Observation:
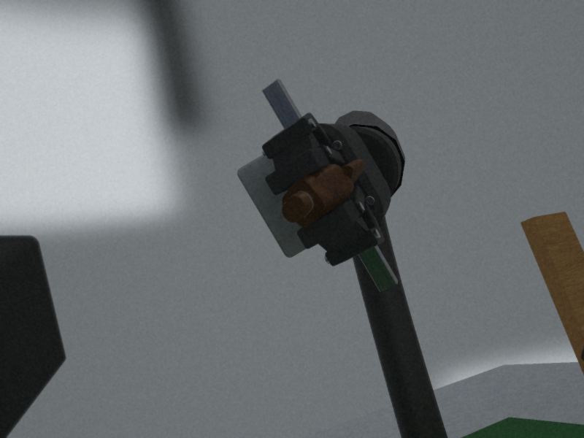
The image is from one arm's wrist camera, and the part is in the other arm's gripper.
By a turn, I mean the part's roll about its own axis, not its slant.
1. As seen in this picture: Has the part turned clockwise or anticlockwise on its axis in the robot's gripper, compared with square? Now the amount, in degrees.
13° anticlockwise
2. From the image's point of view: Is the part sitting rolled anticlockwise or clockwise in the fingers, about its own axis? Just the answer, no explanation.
anticlockwise
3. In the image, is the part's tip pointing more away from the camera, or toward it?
toward
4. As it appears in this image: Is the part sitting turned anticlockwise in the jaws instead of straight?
yes
